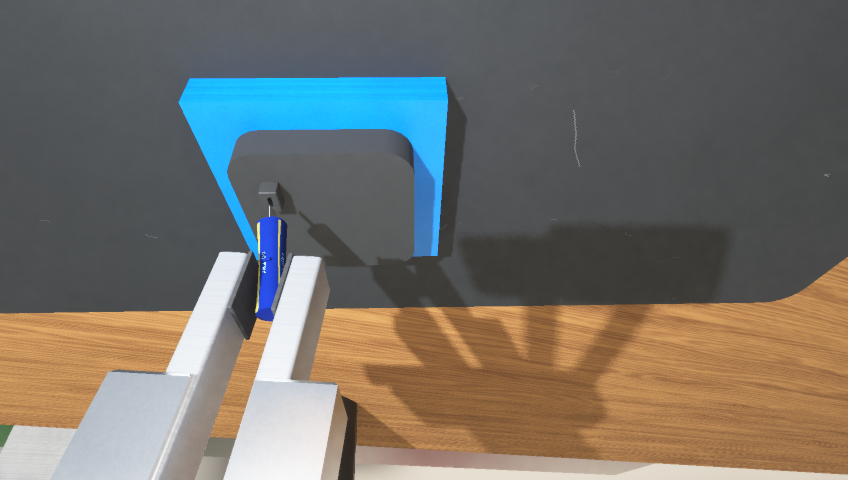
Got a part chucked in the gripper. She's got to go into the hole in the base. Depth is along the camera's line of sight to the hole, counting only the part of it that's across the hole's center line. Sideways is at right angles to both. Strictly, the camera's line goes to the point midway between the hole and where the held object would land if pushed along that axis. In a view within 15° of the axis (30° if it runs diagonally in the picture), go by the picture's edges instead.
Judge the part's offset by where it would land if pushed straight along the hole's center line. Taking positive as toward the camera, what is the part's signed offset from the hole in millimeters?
+2 mm

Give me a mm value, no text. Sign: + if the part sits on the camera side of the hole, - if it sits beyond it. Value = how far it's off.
2

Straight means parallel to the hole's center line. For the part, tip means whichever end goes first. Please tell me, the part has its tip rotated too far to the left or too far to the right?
Too far to the left.

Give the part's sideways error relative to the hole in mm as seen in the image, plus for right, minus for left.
+1 mm

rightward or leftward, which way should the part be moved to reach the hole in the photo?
leftward

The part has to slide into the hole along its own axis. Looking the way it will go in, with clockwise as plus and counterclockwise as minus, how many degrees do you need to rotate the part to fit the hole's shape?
+13°

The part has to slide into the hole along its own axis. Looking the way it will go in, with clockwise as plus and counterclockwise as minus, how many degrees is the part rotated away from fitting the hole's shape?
-13°

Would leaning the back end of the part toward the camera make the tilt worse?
No

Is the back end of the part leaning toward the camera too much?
No

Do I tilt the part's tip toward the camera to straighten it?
No.
